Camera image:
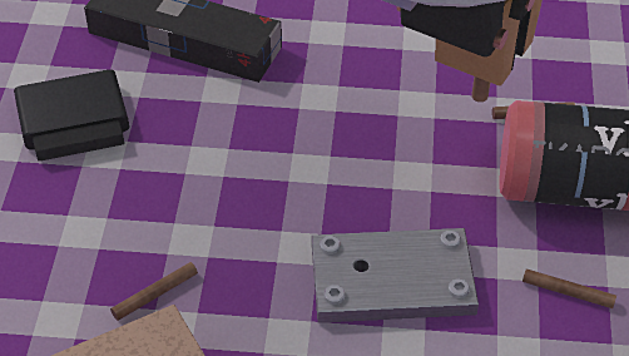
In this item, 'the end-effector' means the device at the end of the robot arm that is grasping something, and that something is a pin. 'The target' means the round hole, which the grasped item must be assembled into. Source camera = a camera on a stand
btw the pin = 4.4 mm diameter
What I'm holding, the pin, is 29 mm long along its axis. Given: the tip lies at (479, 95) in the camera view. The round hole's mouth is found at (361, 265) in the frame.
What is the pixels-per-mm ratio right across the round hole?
3.2
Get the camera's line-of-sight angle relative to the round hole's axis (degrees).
39
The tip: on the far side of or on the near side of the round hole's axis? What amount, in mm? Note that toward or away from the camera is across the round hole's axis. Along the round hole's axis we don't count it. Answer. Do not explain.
0 mm
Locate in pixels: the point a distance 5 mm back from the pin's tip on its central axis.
(481, 83)
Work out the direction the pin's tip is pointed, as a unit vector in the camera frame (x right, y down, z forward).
[0.00, 0.48, 0.88]
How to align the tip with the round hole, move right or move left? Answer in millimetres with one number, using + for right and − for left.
-29
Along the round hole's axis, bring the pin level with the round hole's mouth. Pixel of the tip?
(453, 274)
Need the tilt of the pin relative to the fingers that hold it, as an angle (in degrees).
10
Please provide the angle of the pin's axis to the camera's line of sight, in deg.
37
